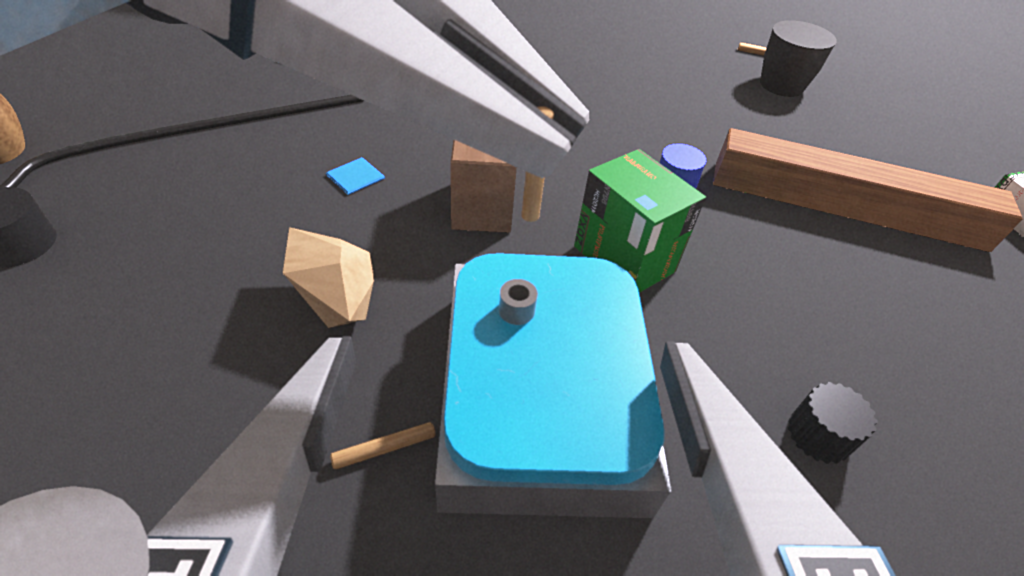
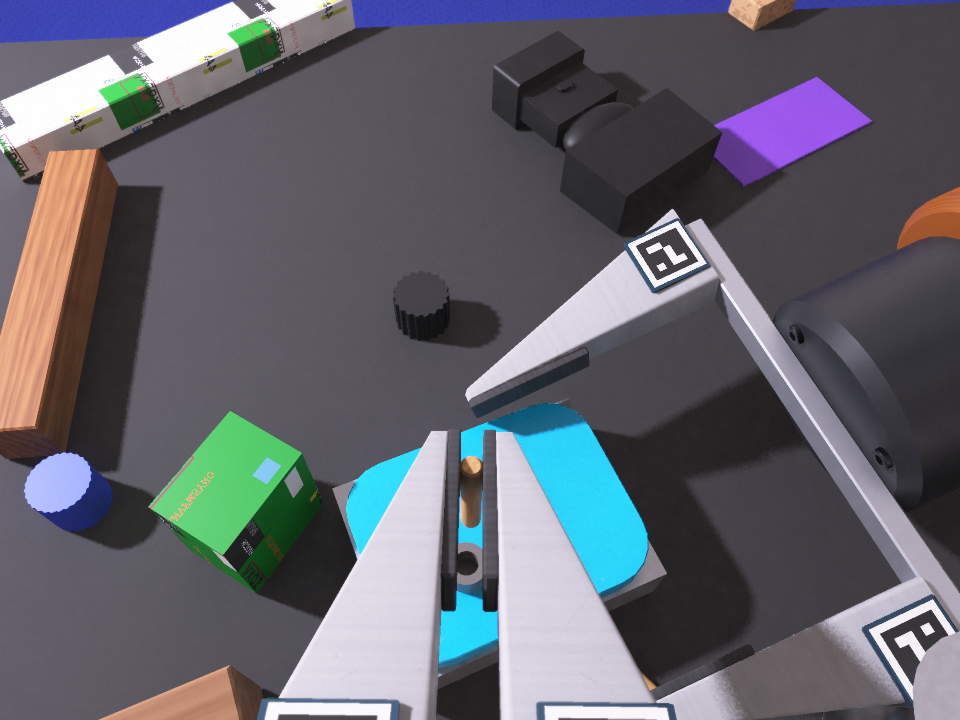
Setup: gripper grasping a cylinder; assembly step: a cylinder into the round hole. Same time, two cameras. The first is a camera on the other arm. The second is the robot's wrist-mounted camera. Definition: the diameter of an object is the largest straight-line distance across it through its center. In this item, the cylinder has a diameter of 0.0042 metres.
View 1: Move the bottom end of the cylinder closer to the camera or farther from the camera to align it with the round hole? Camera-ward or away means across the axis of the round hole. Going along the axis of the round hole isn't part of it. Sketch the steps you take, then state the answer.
View 1: leading end at (530, 217), round hole at (518, 292)
View 2: leading end at (470, 519), round hole at (466, 563)
Let g be the gap along the axis, d the offset away from view 1's camera, and s the offset to the right in view 1
s ≈ 0.6 mm
In view 1 it looks 17.7 mm out along the axis: 0.67 g + 0.75 d = 17.7
In view 2 it looks 0.9 mm across the axis (right is positive): -0.95 d - 0.3 s = 0.9
Solving: g = 27.7 mm, d = -1.1 mm
So: farther
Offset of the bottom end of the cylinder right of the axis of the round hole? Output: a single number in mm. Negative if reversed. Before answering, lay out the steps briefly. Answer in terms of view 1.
Leading end at (530, 217), round hole at (518, 292)
Gap along the axis ≈ 27.9 mm
Pushed straight in, it lands at (520, 296)
Its miss has a component of 2.4 px right
Scale that way ≈ 3.72 px/mm
Offset = 2.4 / 3.72 = 0.6 mm
So: 0.6
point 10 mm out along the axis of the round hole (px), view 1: (521, 266)
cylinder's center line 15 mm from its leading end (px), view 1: (536, 163)
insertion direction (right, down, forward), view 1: [-0.07, 0.67, 0.74]
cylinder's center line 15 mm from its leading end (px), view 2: (471, 492)
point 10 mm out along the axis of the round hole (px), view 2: (466, 550)
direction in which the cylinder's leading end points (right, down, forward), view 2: [-0.01, 0.52, 0.86]
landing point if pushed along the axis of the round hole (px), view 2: (470, 559)
